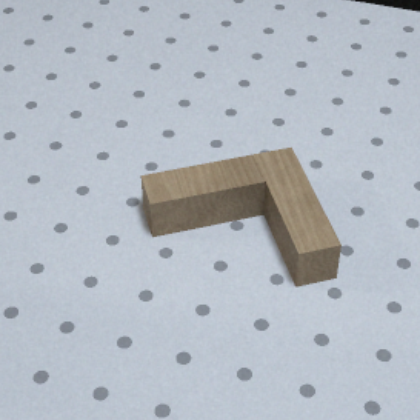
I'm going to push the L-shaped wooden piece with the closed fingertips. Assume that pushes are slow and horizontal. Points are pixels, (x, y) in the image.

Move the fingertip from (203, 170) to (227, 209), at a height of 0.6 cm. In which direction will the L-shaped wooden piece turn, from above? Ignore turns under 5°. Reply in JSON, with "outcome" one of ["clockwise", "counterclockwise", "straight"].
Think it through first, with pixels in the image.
In the image, it goes mostly down.
The center of mass is at (252, 205). Projected to the push's height, it's at (251, 215).
The push's line passes left of the center of mass.
Pushing down, left of the center of mass, turns it counterclockwise.
Answer: {"outcome": "counterclockwise"}
